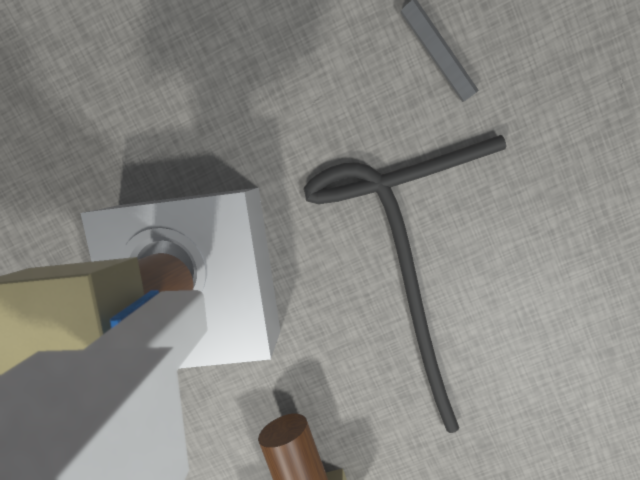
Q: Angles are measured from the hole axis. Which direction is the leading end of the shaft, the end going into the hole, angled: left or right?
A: right

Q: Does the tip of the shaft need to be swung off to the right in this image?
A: No.

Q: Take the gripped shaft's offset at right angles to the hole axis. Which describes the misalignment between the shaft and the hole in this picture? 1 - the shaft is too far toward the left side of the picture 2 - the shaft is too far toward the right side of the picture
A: 2

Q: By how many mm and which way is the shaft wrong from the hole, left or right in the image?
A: 5.1 mm right

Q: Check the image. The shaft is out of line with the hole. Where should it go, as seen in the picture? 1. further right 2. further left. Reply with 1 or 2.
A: 2

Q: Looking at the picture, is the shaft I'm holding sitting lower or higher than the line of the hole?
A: lower
